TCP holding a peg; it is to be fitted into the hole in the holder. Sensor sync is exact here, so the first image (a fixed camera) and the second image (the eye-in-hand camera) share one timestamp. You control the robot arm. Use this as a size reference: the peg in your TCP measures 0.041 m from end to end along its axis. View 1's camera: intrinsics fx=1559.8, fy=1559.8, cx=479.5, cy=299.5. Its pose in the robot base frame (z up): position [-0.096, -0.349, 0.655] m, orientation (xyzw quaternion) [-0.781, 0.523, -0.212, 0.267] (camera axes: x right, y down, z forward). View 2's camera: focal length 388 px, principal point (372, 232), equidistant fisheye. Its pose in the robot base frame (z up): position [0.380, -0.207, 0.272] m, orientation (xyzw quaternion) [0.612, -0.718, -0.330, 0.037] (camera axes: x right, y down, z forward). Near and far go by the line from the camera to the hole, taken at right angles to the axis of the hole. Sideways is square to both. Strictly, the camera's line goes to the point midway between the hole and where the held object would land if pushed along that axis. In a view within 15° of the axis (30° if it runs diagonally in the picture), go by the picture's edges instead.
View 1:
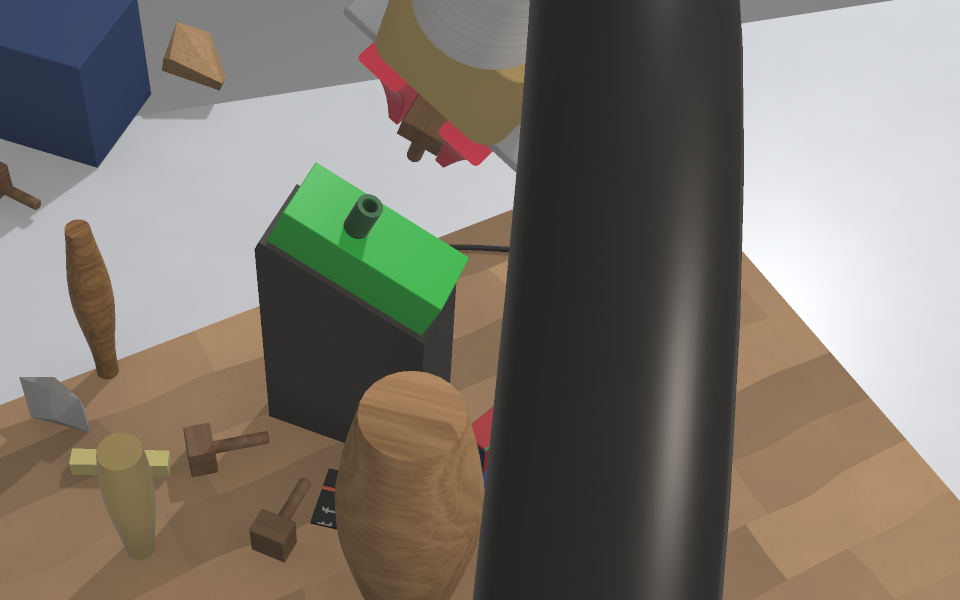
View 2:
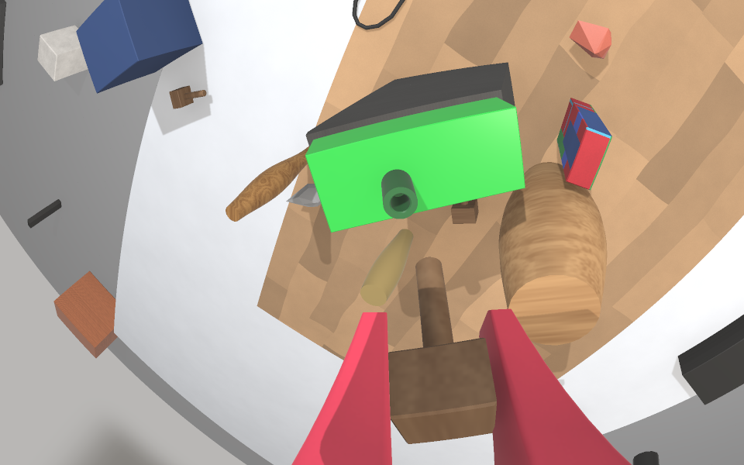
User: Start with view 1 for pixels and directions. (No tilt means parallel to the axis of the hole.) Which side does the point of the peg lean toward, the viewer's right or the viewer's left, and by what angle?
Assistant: The viewer's right, 4°
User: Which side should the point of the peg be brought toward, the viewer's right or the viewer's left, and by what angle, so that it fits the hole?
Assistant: The viewer's left, 4°
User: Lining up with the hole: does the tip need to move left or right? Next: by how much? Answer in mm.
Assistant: 4.0 mm left
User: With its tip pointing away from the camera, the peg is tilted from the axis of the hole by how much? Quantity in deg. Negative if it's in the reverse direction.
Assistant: +15
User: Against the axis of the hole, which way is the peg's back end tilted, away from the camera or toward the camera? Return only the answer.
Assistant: Toward
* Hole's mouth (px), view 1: (370, 205)
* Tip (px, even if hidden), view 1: (414, 155)
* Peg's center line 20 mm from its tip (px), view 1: (423, 135)
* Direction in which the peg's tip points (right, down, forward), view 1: [-0.22, 0.32, 0.92]
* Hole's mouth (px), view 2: (400, 203)
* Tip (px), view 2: (428, 263)
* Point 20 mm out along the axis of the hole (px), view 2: (405, 230)
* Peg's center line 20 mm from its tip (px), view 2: (437, 334)
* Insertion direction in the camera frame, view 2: [-0.01, -0.47, 0.88]
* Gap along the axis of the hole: 41.4 mm
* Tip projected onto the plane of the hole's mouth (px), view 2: (411, 197)
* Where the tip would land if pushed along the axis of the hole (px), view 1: (379, 208)
